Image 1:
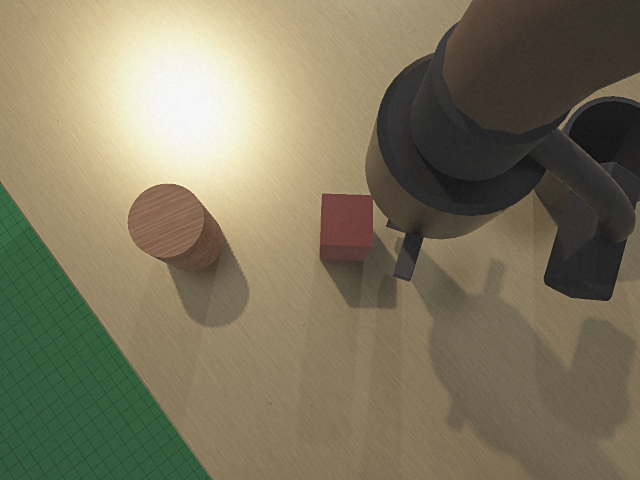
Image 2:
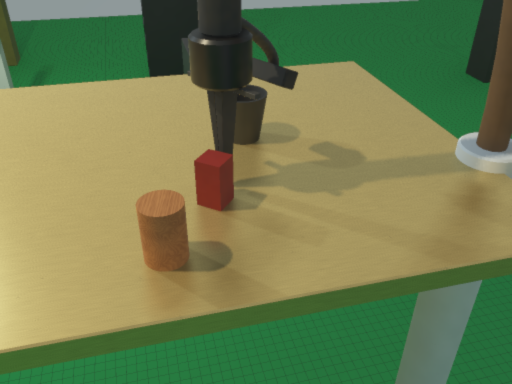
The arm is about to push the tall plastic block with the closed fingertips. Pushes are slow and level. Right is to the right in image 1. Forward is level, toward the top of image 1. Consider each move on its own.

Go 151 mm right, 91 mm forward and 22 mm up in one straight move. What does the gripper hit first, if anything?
The cup

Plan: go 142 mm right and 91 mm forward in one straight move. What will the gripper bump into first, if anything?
The cup
